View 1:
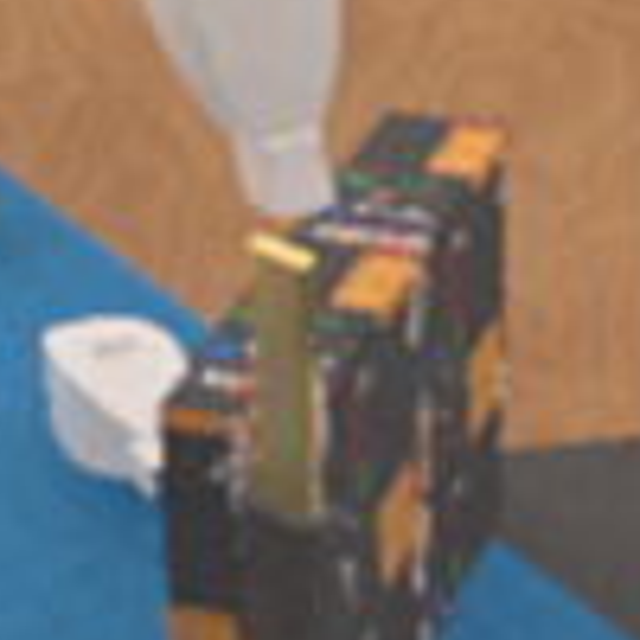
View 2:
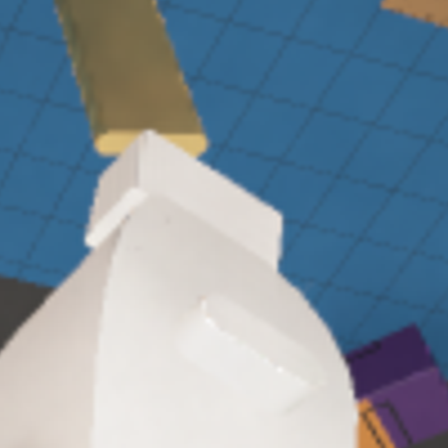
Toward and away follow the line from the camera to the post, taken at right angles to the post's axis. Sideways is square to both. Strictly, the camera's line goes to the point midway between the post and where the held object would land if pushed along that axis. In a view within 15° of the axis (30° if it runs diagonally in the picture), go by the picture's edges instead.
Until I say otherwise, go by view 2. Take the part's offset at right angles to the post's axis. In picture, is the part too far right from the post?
Yes
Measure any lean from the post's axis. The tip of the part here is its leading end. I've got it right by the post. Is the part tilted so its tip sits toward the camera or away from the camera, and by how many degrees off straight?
Tip away from the camera, 9°
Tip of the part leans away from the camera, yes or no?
Yes
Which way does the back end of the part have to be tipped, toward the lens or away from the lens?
Away from the lens
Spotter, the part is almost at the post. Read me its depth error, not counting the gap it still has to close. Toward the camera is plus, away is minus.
-1.1 mm
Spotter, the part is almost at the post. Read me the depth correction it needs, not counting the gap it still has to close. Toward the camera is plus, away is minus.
+1.1 mm
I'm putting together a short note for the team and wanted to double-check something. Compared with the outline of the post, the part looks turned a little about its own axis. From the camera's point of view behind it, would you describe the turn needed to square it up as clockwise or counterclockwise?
Counterclockwise
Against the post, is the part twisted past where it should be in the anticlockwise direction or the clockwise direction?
clockwise
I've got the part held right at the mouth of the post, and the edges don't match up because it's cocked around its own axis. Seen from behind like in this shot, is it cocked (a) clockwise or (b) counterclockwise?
a
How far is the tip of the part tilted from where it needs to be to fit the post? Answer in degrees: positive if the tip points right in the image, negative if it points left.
+15°
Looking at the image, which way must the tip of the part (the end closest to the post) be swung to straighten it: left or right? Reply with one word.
left
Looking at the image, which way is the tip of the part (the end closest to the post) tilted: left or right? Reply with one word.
right
